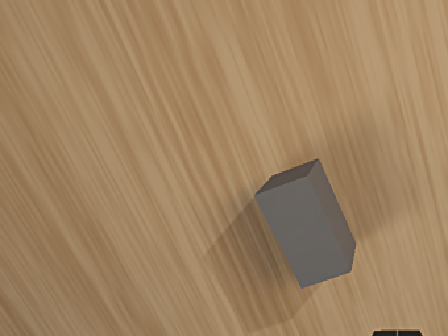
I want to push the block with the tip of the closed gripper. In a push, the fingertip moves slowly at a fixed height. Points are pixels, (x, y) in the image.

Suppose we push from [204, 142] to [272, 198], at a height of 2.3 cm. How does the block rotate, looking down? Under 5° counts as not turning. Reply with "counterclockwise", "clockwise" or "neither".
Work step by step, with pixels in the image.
In the image, it goes mostly right.
The center of mass is at [310, 222]. Projected to the push's height, it's at [307, 227].
The push's line passes through the center of mass.
Pushing right, through the center of mass, slides it with almost no turn.
Answer: neither
